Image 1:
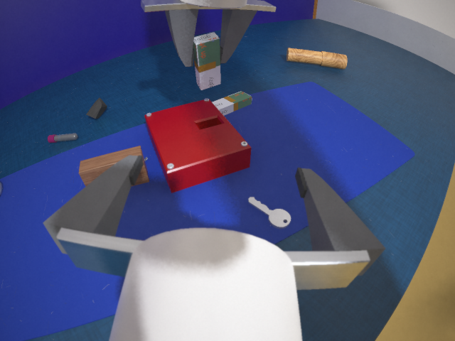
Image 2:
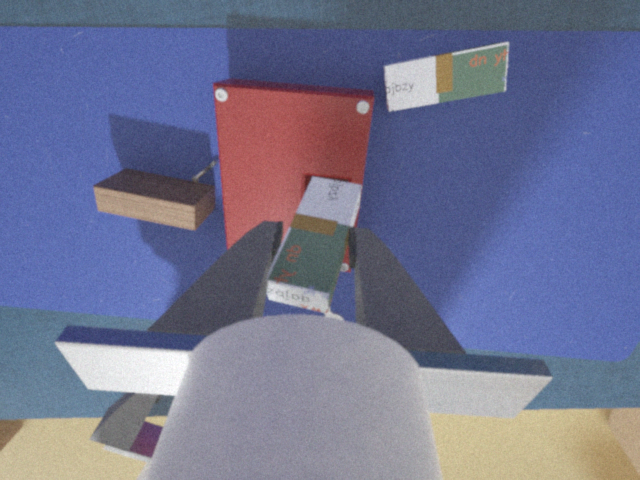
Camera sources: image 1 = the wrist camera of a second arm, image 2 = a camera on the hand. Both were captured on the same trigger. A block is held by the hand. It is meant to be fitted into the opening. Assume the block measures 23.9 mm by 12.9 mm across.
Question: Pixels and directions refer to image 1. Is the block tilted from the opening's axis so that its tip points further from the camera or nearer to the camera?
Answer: further
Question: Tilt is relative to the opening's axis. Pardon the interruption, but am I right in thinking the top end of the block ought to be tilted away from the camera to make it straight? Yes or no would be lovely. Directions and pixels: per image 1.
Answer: Yes
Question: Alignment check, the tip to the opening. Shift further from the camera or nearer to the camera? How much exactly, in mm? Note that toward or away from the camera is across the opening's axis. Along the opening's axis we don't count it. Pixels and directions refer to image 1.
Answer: nearer, 18.6 mm
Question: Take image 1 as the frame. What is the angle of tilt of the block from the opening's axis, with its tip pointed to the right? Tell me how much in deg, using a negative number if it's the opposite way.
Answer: +1
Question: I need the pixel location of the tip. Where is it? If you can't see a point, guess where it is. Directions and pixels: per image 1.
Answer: (208, 83)
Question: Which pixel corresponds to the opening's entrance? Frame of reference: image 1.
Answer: (209, 122)
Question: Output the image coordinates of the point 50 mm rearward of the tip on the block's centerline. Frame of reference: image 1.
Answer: (206, 48)
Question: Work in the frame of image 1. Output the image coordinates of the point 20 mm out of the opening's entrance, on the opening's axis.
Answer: (208, 107)
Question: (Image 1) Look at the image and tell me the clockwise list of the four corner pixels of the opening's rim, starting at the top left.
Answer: (195, 121), (217, 116), (222, 122), (200, 128)
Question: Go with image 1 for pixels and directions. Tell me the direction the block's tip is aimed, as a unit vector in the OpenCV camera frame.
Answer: [0.01, 0.43, 0.90]
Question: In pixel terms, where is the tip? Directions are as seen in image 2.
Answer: (336, 190)
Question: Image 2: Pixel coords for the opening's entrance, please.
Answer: (325, 190)
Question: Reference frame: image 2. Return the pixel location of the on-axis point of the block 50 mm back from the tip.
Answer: (307, 269)
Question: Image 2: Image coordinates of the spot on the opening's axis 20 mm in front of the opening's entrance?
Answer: (322, 203)
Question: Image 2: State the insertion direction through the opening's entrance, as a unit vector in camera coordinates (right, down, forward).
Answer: [0.11, -0.50, 0.86]
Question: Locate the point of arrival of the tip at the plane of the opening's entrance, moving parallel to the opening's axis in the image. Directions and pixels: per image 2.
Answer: (341, 165)
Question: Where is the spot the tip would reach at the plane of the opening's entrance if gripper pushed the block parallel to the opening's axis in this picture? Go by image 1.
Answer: (210, 113)
